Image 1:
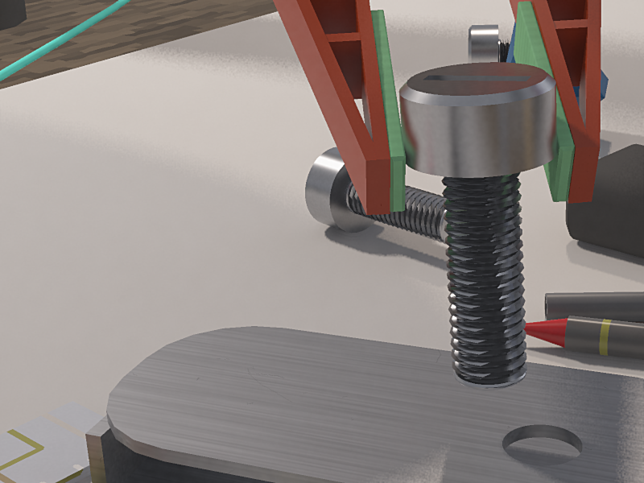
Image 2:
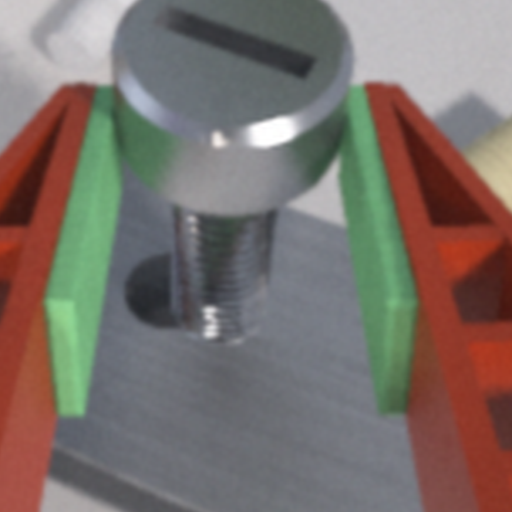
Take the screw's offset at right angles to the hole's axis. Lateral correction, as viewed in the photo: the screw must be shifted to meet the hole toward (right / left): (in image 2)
Left
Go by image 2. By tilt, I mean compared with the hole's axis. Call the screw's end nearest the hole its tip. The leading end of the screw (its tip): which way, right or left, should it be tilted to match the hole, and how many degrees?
Right, 2°
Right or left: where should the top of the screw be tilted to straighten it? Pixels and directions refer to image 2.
left
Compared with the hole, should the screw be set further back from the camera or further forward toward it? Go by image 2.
Further back
